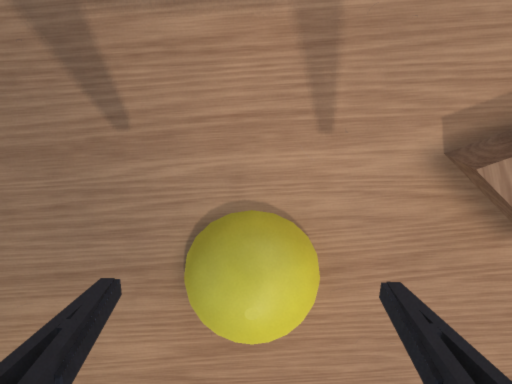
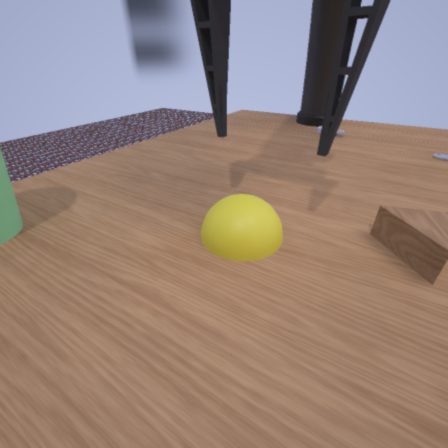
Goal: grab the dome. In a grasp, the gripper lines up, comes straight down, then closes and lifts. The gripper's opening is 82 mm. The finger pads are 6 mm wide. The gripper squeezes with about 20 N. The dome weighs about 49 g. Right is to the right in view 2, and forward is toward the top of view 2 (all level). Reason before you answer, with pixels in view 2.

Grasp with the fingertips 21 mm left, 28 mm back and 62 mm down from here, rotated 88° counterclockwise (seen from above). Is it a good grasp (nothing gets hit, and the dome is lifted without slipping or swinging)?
Open fingertips: [207, 255] and [265, 210]
Their height above the table: 5 mm
Way in: clear.
The fingers overlap it by 29 mm from their tips.
Width at the pads: 66 mm
Once gripped, the pads press on it about 15° from head-on.
Weight: about 49 g
Center of mass: [241, 221], 1 mm horizontally from the middle of where it's gripped
The pads can hold that.
Answer: Yes
